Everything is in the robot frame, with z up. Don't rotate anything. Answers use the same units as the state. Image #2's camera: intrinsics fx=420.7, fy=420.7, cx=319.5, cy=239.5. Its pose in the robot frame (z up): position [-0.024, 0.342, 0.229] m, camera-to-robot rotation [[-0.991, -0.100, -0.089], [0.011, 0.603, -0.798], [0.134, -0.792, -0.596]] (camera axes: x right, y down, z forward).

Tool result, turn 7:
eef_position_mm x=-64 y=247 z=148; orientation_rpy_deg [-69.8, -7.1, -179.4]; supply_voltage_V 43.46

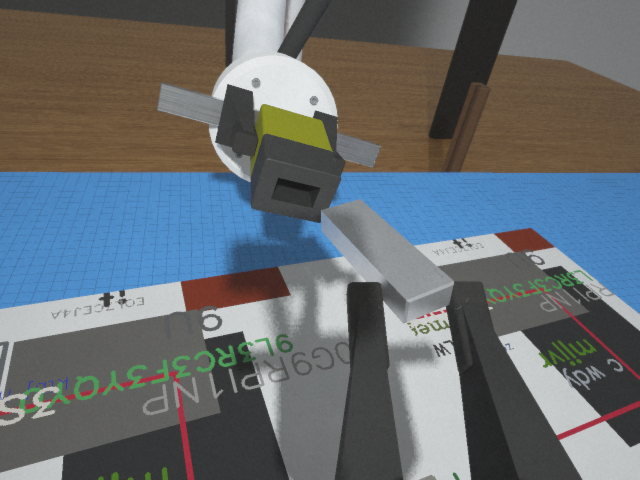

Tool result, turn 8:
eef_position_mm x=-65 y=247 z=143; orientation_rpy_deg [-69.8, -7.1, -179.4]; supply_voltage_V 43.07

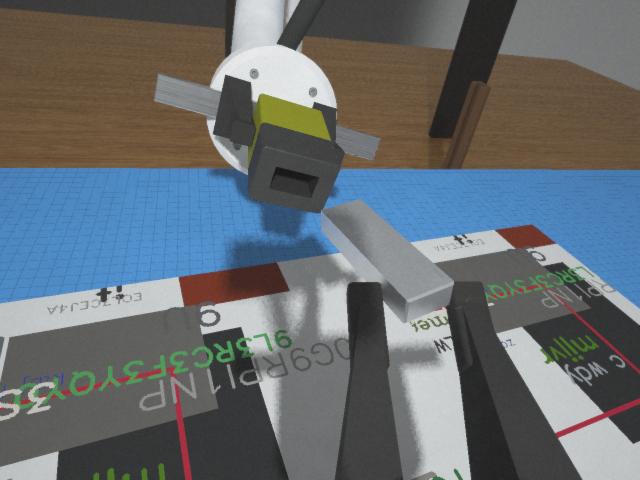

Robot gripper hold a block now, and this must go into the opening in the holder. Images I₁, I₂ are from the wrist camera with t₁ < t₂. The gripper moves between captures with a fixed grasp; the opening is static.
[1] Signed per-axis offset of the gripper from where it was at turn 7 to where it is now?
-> x=-1 y=0 z=-5
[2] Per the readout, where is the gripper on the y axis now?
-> 247 mm
